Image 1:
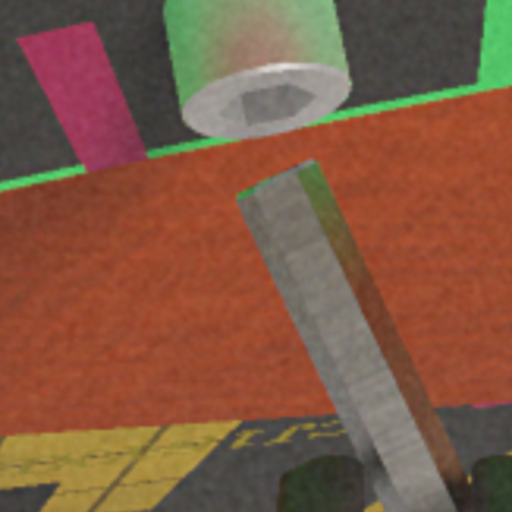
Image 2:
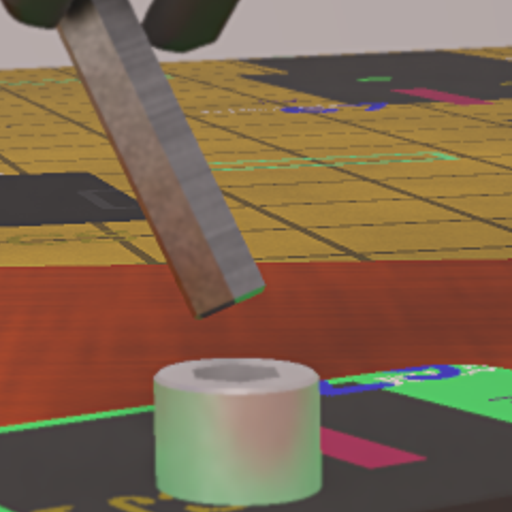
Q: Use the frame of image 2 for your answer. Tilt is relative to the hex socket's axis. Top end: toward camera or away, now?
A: away
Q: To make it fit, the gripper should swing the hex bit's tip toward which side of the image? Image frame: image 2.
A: Left
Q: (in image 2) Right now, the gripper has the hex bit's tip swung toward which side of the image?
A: Right
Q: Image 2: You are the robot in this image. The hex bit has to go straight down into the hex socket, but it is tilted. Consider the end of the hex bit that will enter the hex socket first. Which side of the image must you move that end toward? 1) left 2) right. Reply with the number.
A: 1
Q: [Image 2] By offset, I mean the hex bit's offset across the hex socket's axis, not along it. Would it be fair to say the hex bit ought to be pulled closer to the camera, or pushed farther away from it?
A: pulled
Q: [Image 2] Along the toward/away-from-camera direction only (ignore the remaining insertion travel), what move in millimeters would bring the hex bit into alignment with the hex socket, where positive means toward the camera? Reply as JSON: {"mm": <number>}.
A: {"mm": 1}
